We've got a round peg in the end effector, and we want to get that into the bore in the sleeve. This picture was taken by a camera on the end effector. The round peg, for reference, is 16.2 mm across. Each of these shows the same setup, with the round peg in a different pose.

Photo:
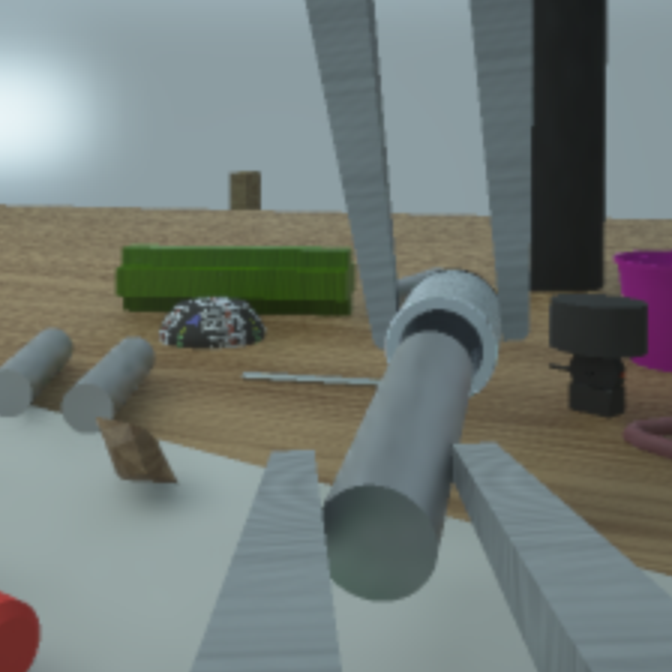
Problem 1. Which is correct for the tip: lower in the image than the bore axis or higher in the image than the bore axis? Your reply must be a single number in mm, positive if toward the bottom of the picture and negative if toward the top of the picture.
-2
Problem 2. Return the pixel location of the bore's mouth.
[440, 350]
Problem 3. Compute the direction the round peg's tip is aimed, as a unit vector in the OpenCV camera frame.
[0.25, -0.18, 0.95]

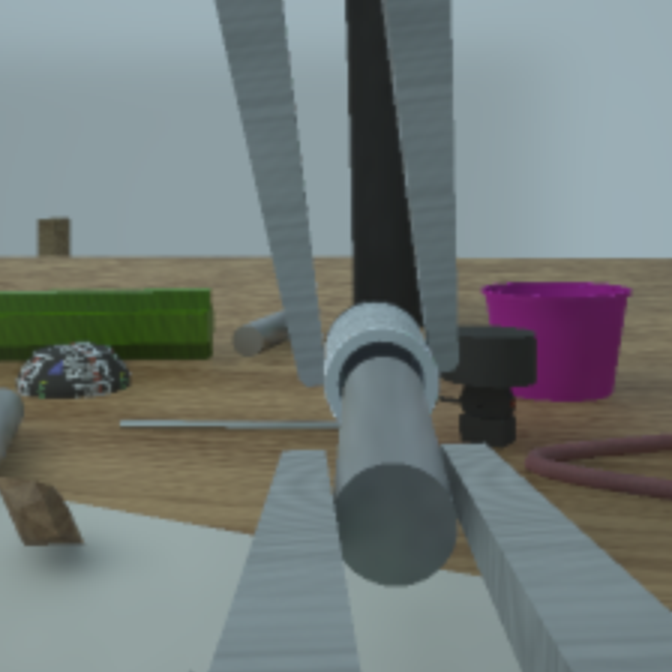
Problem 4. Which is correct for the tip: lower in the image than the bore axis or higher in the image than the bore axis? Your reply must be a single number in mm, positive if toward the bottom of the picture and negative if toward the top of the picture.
-1
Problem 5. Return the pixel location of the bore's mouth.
[381, 384]
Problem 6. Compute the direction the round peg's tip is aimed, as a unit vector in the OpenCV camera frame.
[0.09, -0.06, 0.99]

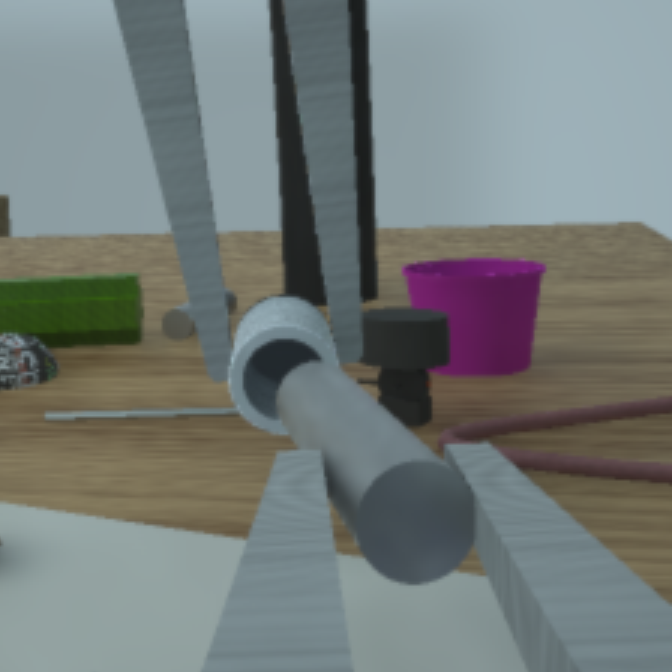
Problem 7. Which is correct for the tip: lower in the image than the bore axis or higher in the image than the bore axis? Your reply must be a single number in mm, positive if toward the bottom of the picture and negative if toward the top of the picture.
-1
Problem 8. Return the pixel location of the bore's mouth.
[285, 380]
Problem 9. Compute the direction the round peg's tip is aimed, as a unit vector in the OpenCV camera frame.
[-0.13, -0.05, 0.99]

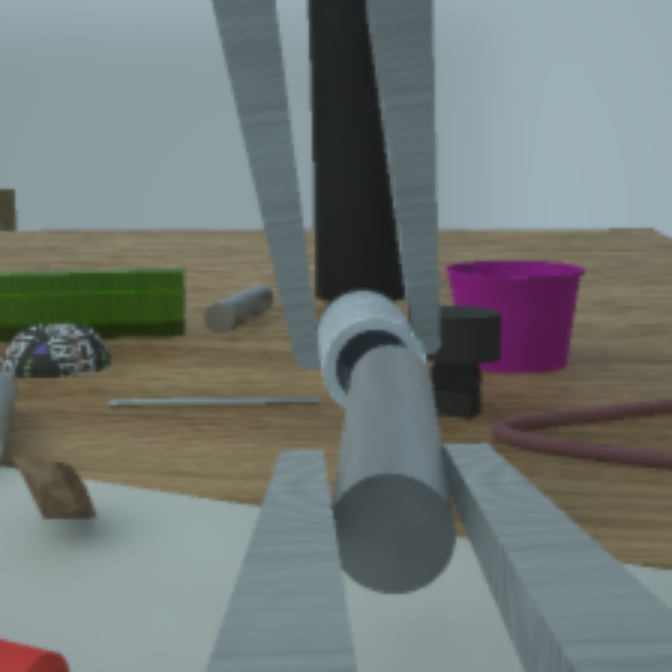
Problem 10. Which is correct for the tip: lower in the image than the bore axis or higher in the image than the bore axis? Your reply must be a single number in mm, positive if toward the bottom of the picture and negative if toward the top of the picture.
-6
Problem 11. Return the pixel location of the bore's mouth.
[375, 368]
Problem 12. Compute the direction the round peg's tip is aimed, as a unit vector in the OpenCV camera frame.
[0.12, -0.11, 0.99]

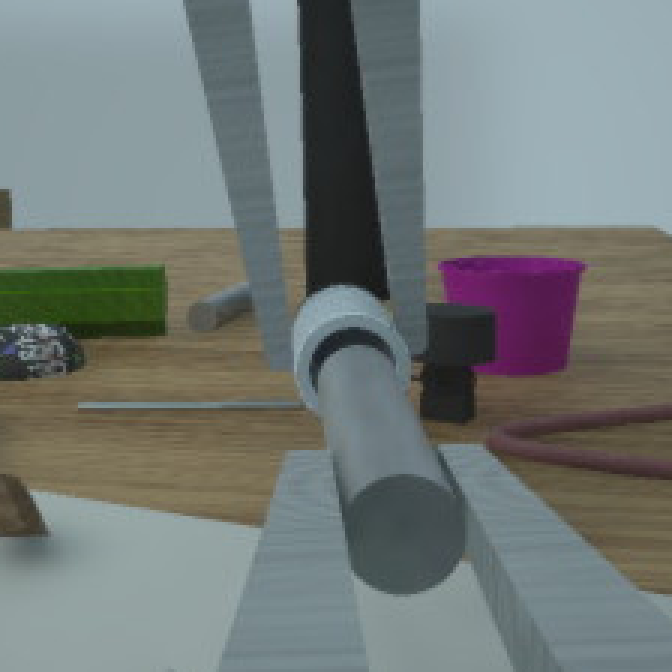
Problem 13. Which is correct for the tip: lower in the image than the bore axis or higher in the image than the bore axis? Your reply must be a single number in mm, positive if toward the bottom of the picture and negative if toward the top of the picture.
0
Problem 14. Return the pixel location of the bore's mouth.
[353, 370]
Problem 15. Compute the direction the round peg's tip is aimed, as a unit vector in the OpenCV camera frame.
[0.01, -0.12, 0.99]
